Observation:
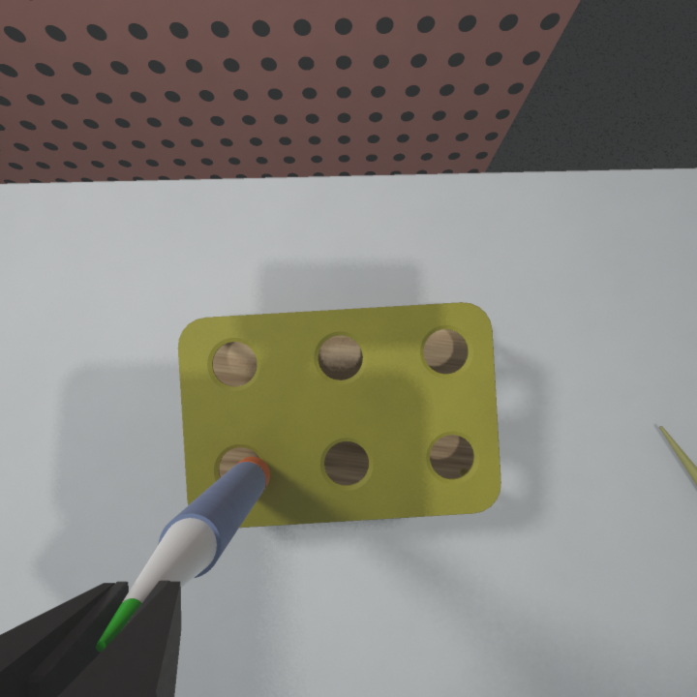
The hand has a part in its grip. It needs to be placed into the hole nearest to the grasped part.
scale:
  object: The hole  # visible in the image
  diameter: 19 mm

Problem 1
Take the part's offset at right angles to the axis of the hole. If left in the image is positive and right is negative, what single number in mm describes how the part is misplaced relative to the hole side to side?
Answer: -5.1 mm
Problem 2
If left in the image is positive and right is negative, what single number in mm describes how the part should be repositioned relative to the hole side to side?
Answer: +5.1 mm
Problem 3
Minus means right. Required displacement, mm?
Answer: 5.1 mm
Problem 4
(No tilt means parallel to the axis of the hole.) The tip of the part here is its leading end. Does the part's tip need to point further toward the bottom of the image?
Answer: No
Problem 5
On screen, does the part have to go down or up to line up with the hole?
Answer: Up
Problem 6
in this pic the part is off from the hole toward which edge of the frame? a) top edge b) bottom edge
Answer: b
